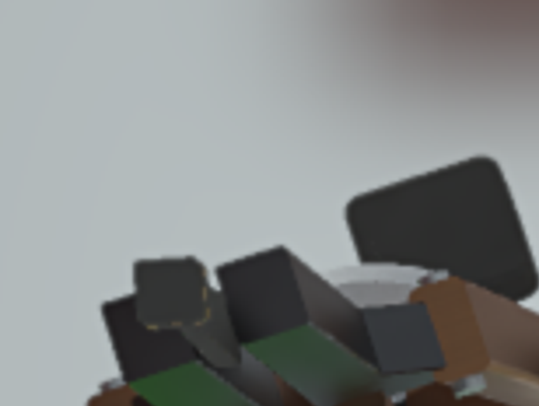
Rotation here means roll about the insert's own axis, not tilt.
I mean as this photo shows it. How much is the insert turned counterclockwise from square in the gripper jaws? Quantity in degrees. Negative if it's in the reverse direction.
-14
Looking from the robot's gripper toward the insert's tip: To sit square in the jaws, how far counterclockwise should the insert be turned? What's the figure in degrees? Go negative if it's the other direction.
-14
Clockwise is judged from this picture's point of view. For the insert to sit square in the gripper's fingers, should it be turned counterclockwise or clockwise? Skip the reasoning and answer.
counterclockwise
